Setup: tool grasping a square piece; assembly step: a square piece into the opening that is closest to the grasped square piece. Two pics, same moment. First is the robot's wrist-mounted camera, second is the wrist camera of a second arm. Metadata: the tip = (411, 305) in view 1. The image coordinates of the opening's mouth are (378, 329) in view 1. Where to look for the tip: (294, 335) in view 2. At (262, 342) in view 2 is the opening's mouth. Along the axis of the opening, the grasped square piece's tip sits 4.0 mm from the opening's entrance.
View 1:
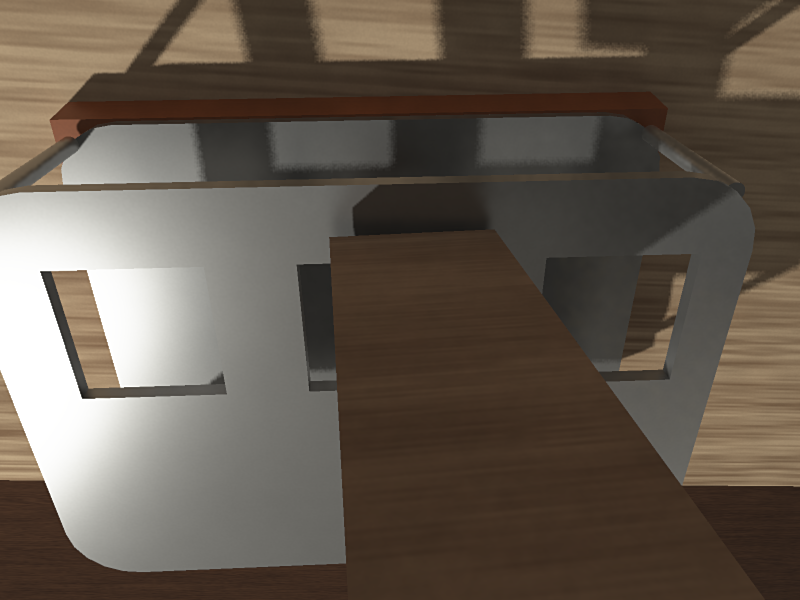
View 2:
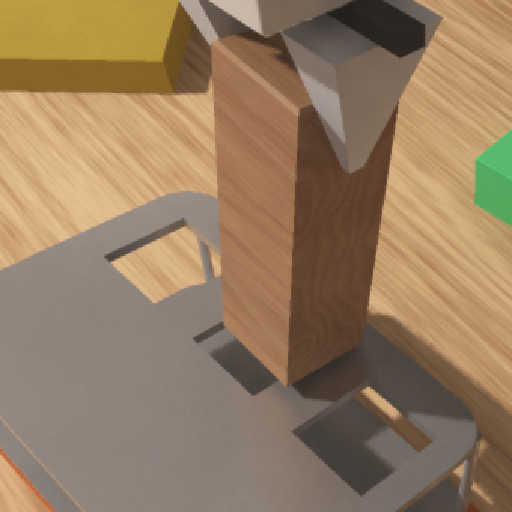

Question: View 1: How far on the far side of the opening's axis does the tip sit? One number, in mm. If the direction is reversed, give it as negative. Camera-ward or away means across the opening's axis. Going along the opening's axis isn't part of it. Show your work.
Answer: View 1: tip at (411, 305), opening at (378, 329)
View 2: tip at (294, 335), opening at (262, 342)
Let g be the gap along the axis, d the offset away from view 1's camera, and s the offset to the right in view 1
s ≈ 8.5 mm
In view 1 it looks -5.5 mm out along the axis: 0.54 g + 0.84 d - 0.04 s = -5.5
In view 2 it looks 1.3 mm out along the axis: 0.67 g - 0.43 d - 0.61 s = 1.3
Solving: g = 4.1 mm, d = -8.8 mm
Answer: -8.8
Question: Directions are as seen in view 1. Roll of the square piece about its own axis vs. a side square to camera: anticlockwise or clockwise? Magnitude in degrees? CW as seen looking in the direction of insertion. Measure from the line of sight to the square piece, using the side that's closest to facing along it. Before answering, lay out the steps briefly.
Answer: Across its tip, its midline runs from (338, 309) to (483, 300)
Square to the camera, that would run from (342, 326) to (482, 284)
So it's rolled about 15° clockwise
Answer: clockwise, 15 degrees
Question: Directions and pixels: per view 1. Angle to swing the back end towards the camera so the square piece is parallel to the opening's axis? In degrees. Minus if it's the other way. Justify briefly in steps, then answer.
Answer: If it were straight, the square piece would be seen about 31° from end-on
It's seen about 28° from end-on
Its back end leans 31 - 28 = 3° nearer to the camera, so its tip points further from the camera
Answer: -3
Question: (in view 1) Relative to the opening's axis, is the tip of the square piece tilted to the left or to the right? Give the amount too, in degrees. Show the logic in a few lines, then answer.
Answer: Tip at (411, 305)
50 mm back along its center line: (452, 440)
If it were straight, that would be at (429, 456)
The difference has a component of 23.4 px to the right
At about 6.0 px/mm, that's 23.4 / 6.0 = 3.9 mm
Its back end leans asin(3.9 / 50) = 4° that way, so its tip points to the left
Answer: left, 4 degrees
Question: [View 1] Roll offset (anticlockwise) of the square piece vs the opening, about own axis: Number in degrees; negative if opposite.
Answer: 0
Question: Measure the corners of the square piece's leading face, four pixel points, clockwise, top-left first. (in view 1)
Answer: (334, 240), (487, 232), (479, 362), (342, 371)
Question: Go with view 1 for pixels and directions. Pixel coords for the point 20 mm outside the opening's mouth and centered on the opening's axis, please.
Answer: (379, 378)
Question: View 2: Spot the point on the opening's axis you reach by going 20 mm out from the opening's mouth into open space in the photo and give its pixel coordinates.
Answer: (257, 306)
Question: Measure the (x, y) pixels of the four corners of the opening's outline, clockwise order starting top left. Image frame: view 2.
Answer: (191, 338), (270, 293), (332, 346), (253, 396)
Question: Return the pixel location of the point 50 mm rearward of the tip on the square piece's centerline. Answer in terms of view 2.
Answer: (299, 238)
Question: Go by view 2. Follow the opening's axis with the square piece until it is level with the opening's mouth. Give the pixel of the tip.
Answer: (294, 342)
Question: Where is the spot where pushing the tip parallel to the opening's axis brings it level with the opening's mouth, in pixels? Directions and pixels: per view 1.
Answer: (410, 296)
